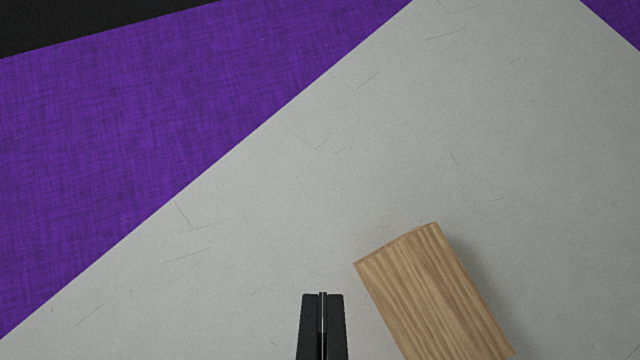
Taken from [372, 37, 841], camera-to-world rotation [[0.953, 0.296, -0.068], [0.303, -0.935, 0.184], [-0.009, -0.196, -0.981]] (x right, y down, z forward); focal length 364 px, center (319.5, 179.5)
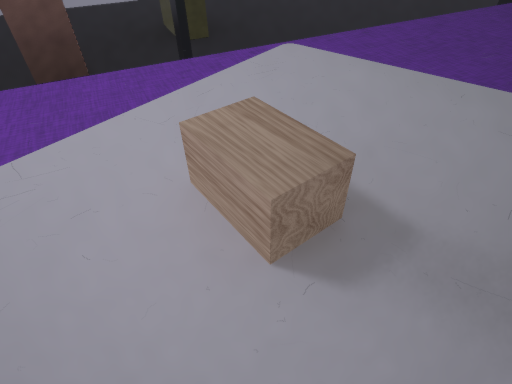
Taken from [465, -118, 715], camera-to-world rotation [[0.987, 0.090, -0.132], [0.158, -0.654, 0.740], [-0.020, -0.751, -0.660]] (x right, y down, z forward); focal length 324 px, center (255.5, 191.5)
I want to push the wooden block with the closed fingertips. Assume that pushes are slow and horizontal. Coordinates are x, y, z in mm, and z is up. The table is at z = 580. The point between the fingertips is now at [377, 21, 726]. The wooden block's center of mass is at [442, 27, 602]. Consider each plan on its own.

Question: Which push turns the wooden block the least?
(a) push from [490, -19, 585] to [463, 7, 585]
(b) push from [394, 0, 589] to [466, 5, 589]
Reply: (a)
